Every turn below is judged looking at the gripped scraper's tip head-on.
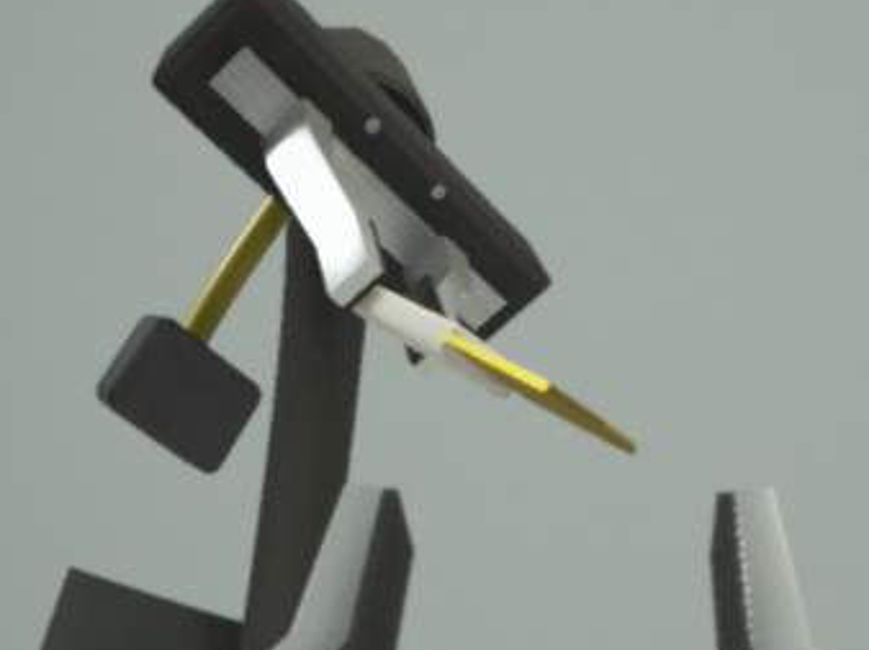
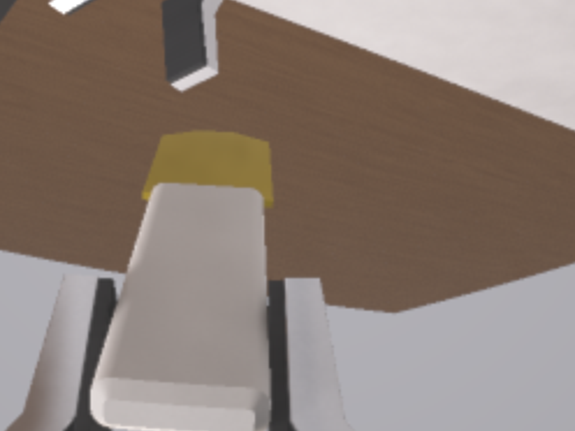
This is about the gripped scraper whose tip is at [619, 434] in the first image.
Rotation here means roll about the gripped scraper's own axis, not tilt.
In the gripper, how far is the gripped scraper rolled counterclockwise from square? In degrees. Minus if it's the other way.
4

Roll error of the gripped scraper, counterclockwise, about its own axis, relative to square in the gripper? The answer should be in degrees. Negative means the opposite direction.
4

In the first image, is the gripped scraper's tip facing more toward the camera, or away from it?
toward
